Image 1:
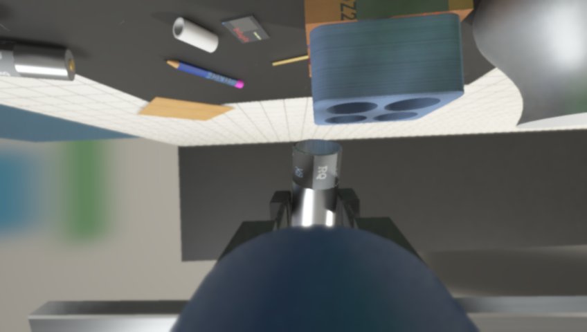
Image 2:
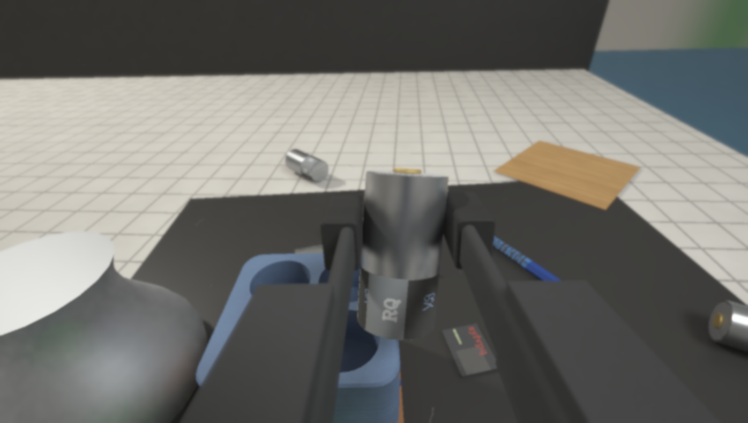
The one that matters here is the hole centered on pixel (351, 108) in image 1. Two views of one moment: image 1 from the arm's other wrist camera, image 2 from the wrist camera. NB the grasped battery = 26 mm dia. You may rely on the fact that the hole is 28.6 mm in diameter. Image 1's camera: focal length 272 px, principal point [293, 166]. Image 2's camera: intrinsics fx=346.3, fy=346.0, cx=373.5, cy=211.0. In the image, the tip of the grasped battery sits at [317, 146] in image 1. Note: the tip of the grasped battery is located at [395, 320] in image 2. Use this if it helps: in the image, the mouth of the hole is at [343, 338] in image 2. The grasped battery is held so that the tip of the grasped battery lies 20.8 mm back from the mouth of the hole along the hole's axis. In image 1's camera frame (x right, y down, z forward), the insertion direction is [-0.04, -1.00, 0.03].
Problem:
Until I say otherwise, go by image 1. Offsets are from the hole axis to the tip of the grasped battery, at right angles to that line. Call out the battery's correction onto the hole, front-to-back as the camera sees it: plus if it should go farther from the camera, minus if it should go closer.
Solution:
+9.9 mm

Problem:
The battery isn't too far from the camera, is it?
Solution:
No, it isn't.

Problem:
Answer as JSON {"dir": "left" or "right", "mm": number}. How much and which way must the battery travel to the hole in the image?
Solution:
{"dir": "right", "mm": 19.2}

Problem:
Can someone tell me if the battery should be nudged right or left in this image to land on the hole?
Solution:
It should be nudged right.

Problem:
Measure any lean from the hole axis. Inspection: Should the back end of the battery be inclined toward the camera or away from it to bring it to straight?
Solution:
The back end should be inclined 25° toward the camera.

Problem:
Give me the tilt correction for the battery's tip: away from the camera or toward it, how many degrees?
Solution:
Away from the camera, 25°

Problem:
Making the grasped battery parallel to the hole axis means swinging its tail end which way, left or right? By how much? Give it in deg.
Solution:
Right, 7°

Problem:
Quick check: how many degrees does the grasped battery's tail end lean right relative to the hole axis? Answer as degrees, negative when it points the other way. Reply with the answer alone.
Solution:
-7
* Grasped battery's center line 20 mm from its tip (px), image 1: [315, 179]
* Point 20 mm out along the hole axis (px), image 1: [353, 144]
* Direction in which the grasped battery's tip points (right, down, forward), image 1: [0.02, -0.91, -0.41]
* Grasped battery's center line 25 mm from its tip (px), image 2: [401, 249]
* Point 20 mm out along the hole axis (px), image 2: [339, 304]
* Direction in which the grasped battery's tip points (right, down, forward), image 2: [-0.06, 0.99, 0.16]
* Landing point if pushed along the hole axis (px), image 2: [395, 357]
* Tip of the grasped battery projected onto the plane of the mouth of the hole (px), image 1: [315, 107]

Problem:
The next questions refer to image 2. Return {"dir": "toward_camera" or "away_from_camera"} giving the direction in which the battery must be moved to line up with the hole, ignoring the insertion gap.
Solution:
{"dir": "away_from_camera"}

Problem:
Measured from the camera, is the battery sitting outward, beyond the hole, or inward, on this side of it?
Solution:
Inward

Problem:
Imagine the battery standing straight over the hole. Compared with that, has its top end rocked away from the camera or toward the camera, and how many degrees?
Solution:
Away from the camera, 25 degrees.
